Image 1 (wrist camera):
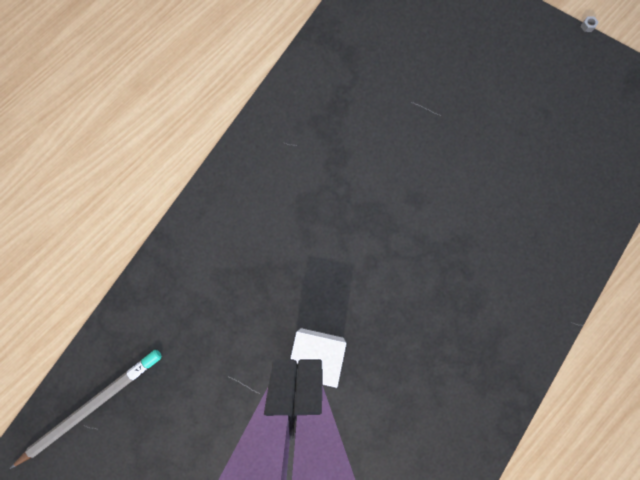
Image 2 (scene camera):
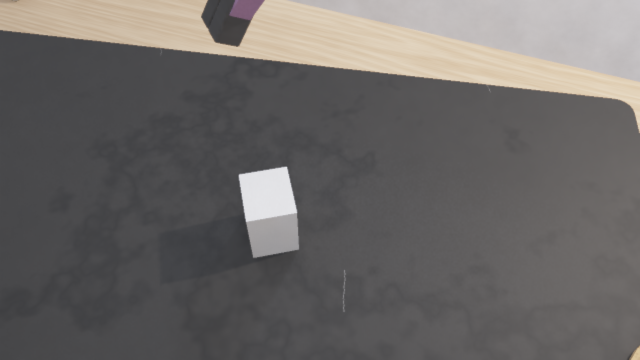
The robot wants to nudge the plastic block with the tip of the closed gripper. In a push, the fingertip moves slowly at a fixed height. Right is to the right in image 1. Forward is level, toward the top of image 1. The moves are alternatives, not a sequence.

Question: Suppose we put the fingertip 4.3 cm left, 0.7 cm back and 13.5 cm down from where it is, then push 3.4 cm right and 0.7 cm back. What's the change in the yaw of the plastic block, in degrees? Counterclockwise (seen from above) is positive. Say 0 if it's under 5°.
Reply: 30

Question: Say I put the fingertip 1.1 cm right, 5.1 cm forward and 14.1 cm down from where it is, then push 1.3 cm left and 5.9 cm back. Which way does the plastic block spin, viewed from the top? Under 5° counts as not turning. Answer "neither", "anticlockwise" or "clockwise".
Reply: anticlockwise

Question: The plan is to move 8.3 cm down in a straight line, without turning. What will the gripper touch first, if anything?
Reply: Nothing
